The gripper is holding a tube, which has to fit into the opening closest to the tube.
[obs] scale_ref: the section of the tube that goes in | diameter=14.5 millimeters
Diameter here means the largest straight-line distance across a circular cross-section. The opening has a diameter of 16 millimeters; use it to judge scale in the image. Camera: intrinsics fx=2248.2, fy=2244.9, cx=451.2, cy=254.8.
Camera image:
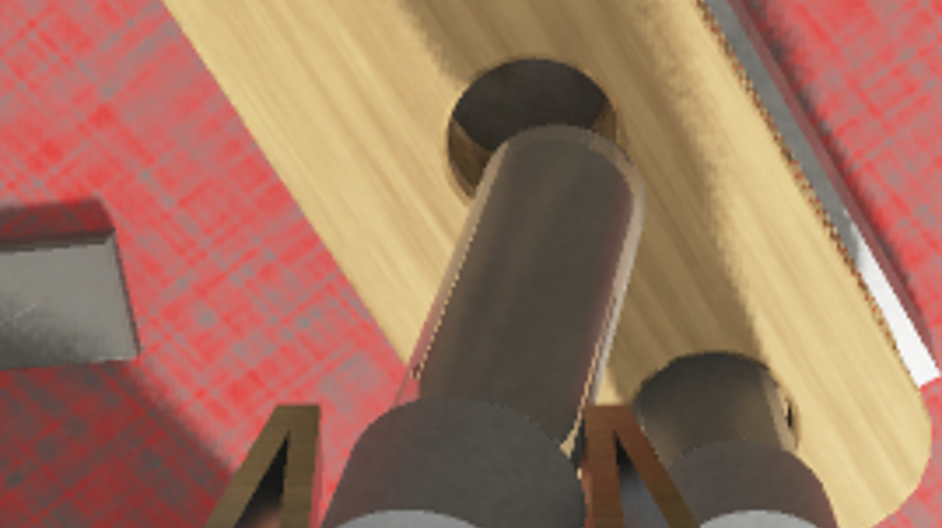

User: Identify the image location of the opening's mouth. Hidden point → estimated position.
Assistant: (533, 144)
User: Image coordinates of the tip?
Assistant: (565, 192)
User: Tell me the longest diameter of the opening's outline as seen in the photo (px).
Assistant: 175
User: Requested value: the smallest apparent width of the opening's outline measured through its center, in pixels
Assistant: 164
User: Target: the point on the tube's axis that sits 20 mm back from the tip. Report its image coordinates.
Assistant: (525, 314)
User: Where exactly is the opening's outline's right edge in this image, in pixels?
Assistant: (620, 133)
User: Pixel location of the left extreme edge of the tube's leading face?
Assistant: (492, 193)
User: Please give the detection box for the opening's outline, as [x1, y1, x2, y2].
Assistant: [446, 61, 619, 225]
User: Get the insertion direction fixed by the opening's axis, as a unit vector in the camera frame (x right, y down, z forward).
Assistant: [0.00, -0.37, 0.93]
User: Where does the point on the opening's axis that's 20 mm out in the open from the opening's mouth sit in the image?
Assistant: (541, 222)
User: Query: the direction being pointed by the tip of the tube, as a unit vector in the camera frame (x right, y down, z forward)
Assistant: [0.20, -0.51, 0.84]
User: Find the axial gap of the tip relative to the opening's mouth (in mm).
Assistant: 10.0
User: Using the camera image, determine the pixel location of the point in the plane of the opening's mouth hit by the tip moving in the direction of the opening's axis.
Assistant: (560, 154)
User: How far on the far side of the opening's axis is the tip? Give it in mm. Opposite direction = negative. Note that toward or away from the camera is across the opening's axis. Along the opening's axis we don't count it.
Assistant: 1.3
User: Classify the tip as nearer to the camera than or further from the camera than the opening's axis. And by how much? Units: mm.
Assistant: 1.3 mm further
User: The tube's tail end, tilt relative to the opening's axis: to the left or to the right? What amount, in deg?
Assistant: 13° left
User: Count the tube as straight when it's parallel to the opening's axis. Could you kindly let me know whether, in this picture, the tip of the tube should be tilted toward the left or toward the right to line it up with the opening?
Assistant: The tip should be tilted toward the left.
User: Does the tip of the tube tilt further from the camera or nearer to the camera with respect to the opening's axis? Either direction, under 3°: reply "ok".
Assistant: nearer
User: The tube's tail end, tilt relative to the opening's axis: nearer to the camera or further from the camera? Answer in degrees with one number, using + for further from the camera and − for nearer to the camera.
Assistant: 8
